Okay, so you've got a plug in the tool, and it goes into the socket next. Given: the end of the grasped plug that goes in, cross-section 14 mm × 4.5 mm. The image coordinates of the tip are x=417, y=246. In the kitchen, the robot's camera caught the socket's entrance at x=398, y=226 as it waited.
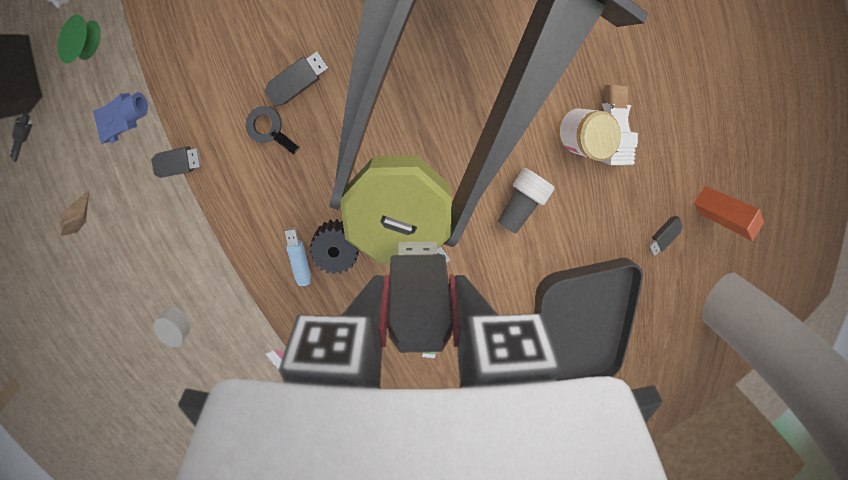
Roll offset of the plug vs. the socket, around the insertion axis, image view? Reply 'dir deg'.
ccw 22
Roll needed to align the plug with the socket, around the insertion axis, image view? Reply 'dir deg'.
cw 22
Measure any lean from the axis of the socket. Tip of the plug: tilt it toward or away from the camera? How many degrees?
Away, 8°
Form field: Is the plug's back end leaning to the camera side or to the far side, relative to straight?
The back end leans 8° to the far side.
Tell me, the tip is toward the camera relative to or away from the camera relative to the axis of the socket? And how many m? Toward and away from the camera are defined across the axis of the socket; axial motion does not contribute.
0.0026 m away
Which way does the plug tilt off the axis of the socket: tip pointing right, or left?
left
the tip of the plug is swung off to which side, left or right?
left
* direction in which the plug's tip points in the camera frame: [-0.03, -0.65, 0.76]
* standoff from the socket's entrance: 0.0098 m
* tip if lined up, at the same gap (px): x=396, y=239
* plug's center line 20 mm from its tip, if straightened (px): x=417, y=279
